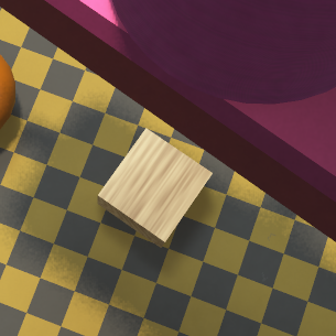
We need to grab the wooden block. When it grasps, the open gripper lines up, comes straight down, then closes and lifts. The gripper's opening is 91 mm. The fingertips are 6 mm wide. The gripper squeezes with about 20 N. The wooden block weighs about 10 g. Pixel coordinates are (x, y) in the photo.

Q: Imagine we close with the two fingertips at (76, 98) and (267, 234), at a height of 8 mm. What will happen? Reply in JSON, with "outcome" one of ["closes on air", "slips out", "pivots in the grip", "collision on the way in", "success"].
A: {"outcome": "success"}
